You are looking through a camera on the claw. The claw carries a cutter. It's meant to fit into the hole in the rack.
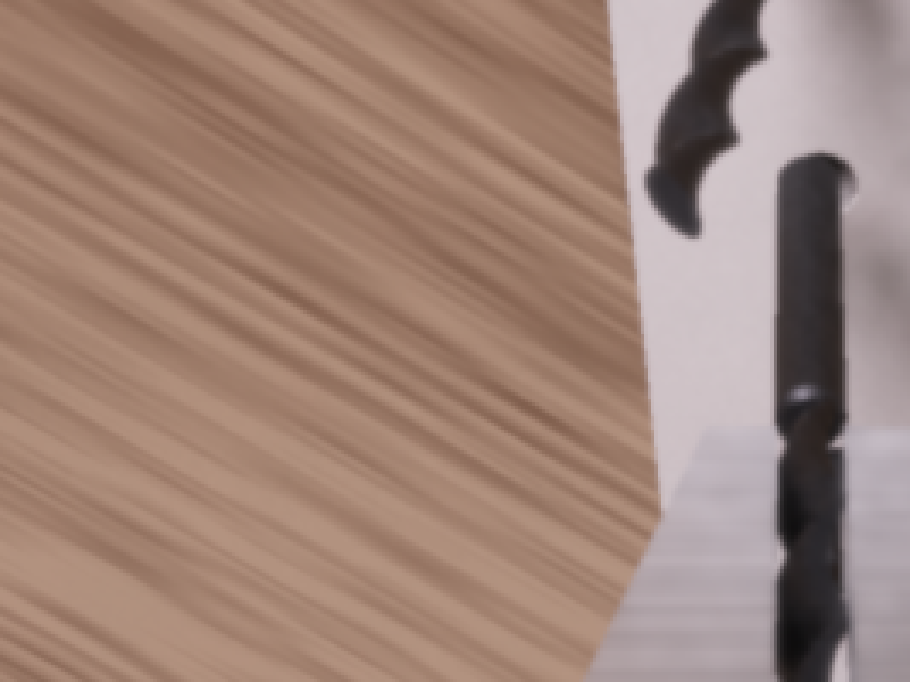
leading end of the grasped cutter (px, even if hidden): (808, 181)
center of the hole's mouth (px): (823, 185)
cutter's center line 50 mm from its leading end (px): (811, 587)
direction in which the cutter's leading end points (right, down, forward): [-0.04, -0.52, 0.86]
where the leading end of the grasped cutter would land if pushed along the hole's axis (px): (819, 141)
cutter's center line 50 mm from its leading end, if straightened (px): (700, 576)
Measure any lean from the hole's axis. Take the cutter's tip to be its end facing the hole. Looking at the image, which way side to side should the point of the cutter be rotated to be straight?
Right
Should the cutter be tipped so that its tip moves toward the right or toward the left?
Its tip should move toward the right.
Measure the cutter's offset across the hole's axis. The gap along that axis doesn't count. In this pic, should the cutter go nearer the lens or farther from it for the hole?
Farther
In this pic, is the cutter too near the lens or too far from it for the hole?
Too near
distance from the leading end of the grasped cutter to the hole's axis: 3.7 mm
